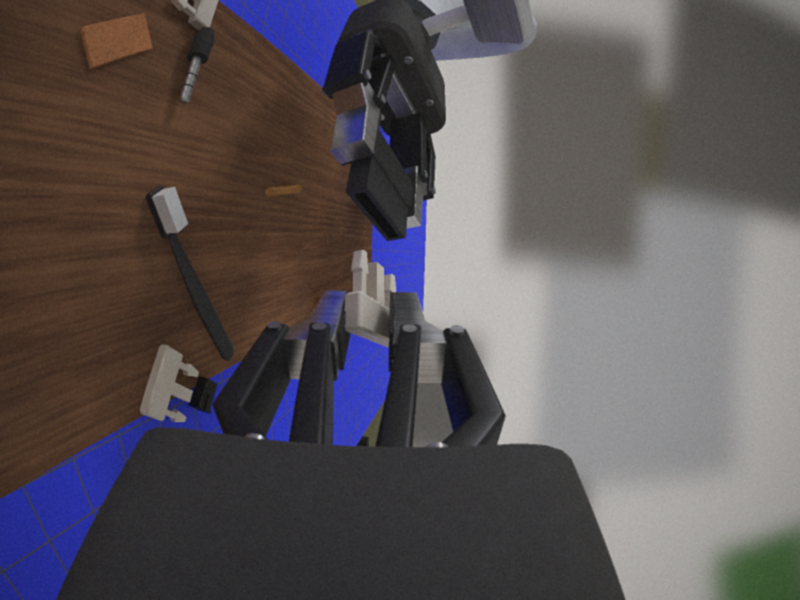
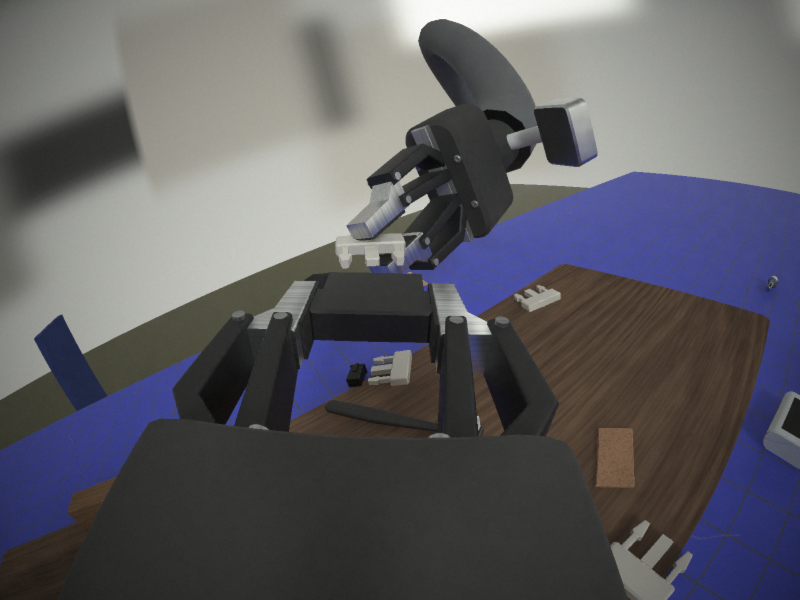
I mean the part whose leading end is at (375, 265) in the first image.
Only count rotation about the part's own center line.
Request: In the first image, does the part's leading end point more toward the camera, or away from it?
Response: away
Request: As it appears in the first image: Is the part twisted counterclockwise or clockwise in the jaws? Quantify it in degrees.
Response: counterclockwise, 24°
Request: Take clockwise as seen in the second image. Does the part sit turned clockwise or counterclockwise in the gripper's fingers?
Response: clockwise
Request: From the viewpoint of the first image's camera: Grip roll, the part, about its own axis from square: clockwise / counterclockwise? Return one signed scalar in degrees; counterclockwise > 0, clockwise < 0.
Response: 24
